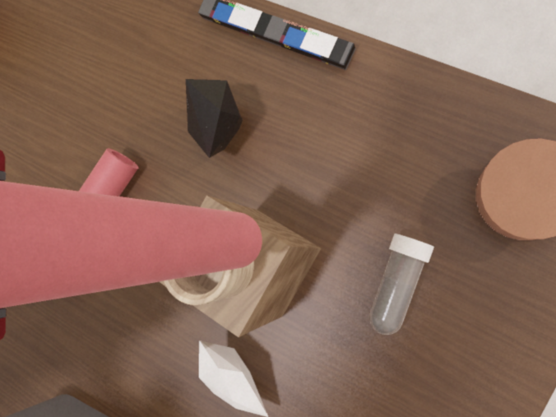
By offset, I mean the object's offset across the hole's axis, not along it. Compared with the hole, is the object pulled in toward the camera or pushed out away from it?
Pulled in

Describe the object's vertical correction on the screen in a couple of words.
Move it down

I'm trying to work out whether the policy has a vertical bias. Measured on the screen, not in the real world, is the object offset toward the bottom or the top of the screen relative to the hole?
Top

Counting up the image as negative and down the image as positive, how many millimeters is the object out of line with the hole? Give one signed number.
-11 mm

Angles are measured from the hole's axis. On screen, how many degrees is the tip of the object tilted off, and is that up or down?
2°, up

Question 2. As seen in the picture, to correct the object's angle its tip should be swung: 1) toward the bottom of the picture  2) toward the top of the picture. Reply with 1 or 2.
1

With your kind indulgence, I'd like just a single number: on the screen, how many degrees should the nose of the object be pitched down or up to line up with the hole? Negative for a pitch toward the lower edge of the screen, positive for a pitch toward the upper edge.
-2°

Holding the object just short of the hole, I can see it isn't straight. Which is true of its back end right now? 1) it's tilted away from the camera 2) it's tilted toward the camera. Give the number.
1

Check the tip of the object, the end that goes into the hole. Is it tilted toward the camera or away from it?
Toward the camera

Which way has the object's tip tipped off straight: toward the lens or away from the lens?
Toward the lens, by 2°.
